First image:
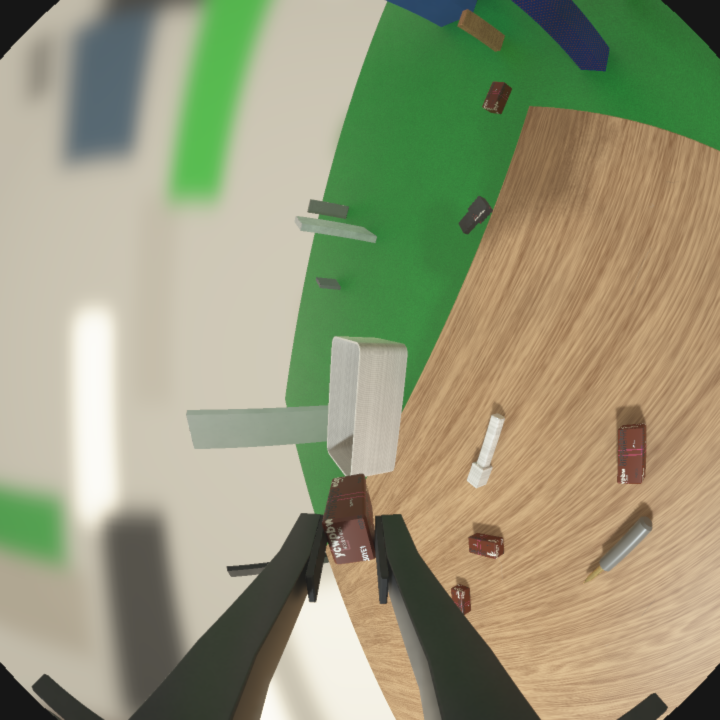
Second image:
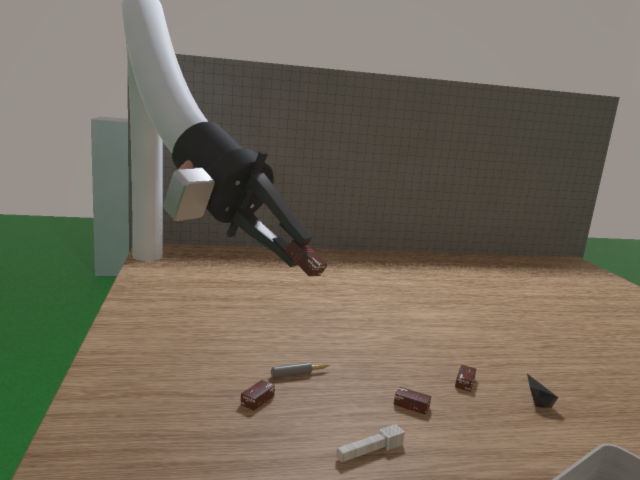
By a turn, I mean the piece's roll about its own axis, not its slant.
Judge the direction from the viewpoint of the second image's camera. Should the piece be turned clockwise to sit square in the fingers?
no
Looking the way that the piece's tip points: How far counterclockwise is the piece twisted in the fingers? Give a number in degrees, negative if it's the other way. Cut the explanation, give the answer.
12
